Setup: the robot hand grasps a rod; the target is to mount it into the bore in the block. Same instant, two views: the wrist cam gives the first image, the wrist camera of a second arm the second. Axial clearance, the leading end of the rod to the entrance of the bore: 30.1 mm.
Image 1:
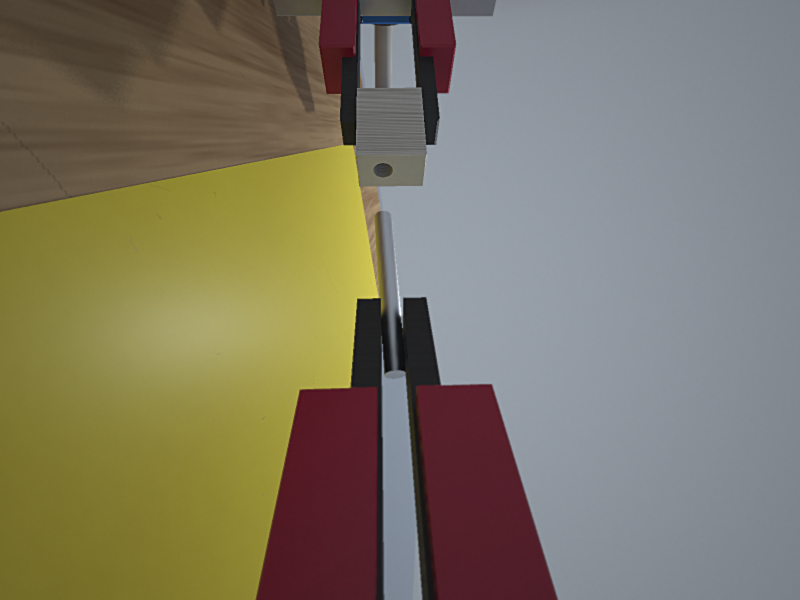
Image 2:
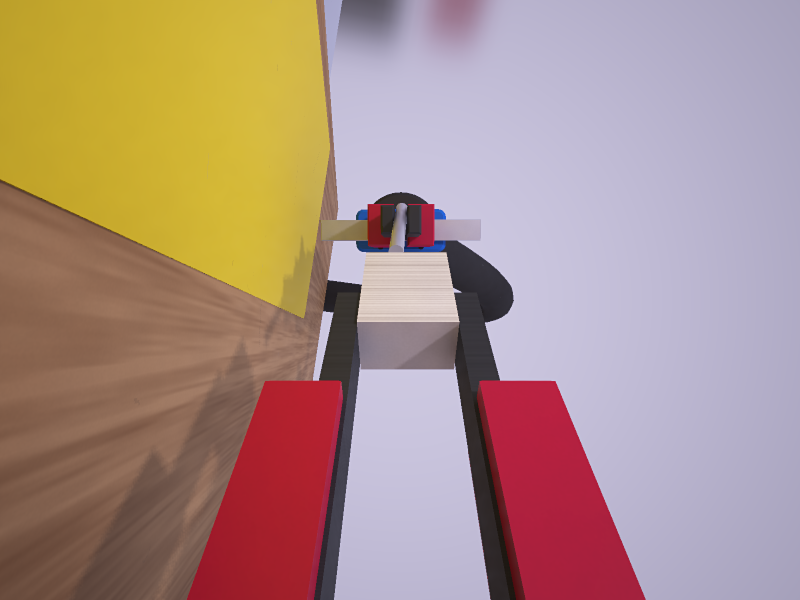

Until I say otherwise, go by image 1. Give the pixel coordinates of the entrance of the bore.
(383, 170)

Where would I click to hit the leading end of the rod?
(383, 217)

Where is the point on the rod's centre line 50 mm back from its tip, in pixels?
(391, 327)

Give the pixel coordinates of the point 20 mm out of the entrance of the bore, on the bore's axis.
(383, 206)

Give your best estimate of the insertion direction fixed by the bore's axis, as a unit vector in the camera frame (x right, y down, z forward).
[-0.03, -0.90, 0.42]

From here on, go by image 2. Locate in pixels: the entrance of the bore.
(396, 275)

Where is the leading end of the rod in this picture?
(396, 252)

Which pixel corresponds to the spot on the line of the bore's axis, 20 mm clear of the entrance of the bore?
(396, 251)

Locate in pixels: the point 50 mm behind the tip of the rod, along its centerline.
(400, 217)

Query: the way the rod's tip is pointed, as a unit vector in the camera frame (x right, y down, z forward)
[-0.04, 0.50, -0.87]

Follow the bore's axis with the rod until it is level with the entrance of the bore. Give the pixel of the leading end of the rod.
(395, 288)

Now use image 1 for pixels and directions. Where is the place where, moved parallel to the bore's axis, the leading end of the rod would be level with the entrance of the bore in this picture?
(381, 160)

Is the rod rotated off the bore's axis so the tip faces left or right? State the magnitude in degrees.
left, 2.5°

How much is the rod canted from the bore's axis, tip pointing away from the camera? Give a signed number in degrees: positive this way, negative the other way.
6.2

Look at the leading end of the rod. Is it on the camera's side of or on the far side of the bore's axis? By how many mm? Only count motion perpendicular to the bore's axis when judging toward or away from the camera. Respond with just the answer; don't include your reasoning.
camera's side, 6.1 mm

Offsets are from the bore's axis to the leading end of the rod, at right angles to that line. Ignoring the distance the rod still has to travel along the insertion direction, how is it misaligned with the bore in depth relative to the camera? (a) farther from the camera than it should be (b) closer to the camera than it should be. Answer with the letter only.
b

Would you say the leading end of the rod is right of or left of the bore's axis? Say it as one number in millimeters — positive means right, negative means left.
-0.4

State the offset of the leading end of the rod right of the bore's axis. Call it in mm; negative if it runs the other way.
-0.4

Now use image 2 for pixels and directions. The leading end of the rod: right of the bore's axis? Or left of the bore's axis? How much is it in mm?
left, 0.3 mm

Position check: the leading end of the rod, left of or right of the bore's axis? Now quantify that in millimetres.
left, 0.3 mm
